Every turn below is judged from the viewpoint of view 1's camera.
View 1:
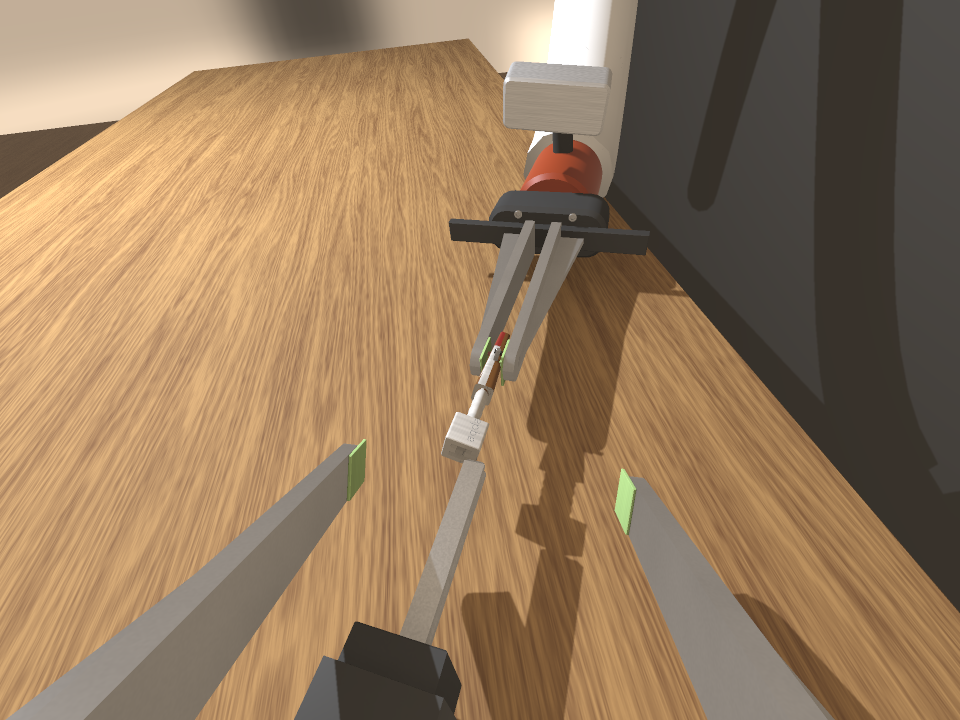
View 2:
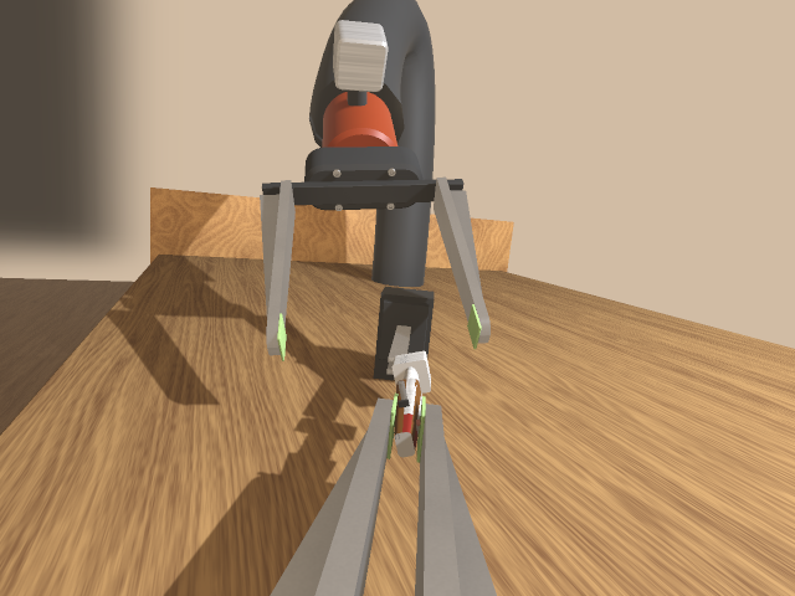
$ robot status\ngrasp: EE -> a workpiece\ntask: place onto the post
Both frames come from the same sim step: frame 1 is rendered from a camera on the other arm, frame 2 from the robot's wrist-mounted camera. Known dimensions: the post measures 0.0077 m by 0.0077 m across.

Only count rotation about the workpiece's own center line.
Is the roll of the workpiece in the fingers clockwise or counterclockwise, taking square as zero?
Clockwise
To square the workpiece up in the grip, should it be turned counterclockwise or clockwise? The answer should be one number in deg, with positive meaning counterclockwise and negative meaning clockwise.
16.7
